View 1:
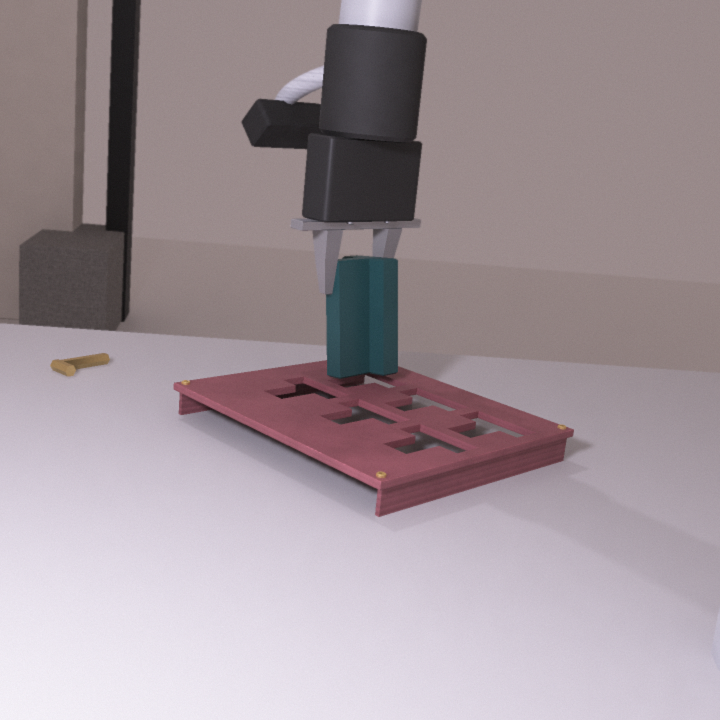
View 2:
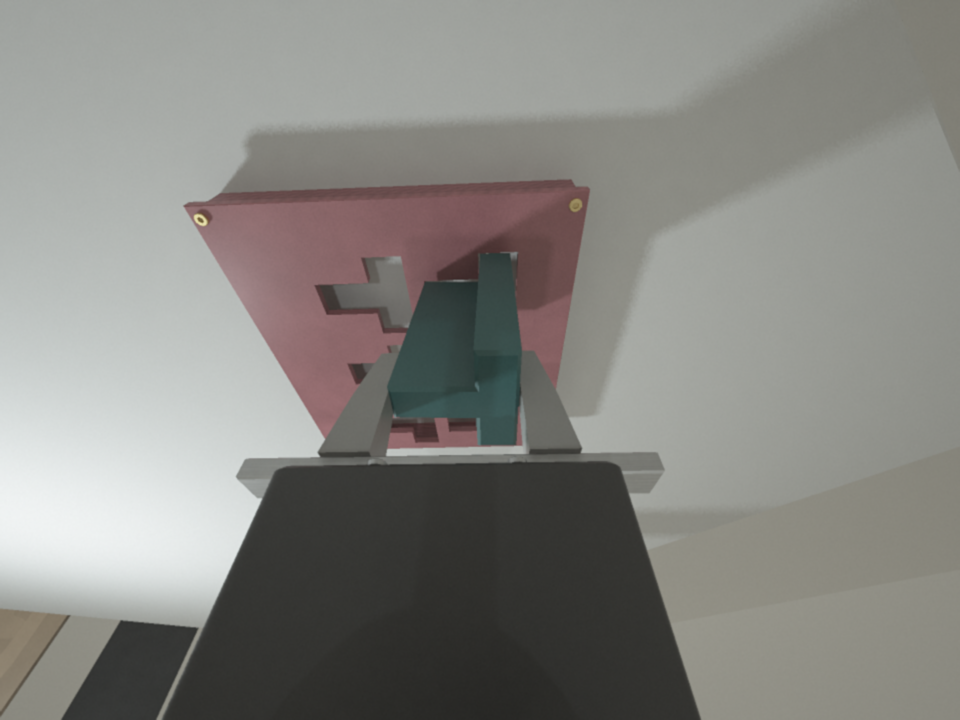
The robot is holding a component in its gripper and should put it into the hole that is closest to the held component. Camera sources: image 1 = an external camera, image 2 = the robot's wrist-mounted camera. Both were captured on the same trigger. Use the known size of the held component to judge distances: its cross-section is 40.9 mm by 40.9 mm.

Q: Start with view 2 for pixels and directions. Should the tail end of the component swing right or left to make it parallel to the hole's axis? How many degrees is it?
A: 2° right
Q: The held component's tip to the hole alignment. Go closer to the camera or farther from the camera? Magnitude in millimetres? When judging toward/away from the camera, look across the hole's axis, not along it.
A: 3.7 mm farther
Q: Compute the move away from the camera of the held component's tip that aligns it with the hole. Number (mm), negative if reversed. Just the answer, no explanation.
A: 3.7
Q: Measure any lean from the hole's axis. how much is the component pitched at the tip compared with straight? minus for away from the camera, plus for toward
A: -7°
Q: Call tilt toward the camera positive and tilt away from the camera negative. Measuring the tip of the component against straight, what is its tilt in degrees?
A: -7°
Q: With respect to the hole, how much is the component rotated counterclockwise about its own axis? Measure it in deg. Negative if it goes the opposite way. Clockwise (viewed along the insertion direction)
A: -1
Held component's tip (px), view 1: (355, 373)
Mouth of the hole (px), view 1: (360, 379)
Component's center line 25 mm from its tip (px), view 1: (355, 337)
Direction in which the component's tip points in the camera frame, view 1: [0.01, 0.98, 0.19]
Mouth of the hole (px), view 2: (471, 295)
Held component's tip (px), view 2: (467, 293)
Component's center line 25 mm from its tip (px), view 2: (464, 318)
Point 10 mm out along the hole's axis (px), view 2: (471, 307)
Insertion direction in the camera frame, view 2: [0.00, -0.69, 0.72]
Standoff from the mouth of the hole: 3.5 mm
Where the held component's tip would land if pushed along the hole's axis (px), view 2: (467, 289)
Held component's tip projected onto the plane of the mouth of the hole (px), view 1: (355, 378)
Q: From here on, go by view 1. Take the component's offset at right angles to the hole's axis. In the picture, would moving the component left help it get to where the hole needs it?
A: No
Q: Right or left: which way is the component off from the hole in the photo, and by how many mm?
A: Left, 3.9 mm
